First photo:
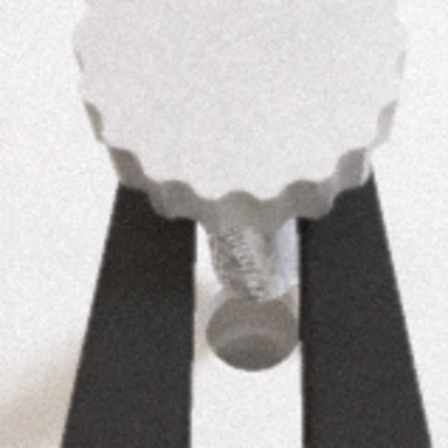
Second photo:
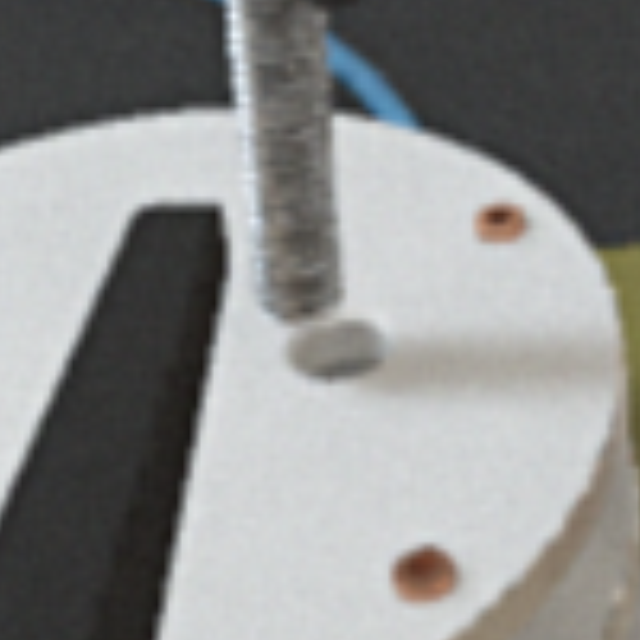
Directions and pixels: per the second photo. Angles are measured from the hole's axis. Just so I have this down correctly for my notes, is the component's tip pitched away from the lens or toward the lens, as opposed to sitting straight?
Toward

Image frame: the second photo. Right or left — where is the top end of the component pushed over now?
It is pushed over to the right.

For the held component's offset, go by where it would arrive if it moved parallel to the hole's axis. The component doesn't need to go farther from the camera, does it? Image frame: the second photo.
Yes, it does.

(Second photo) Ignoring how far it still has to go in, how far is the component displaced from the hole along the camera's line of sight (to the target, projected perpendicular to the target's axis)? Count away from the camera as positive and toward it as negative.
-2.2 mm

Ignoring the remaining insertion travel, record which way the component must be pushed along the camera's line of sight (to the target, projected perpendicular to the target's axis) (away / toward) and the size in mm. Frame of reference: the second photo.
Away, 2.2 mm

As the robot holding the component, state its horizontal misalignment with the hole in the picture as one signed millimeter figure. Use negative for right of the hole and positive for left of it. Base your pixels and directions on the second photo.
+3.5 mm
